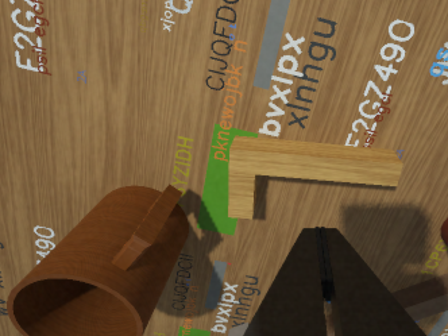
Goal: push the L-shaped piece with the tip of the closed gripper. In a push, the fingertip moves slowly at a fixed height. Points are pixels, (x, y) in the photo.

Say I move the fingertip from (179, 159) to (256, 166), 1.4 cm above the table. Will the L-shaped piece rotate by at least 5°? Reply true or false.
false
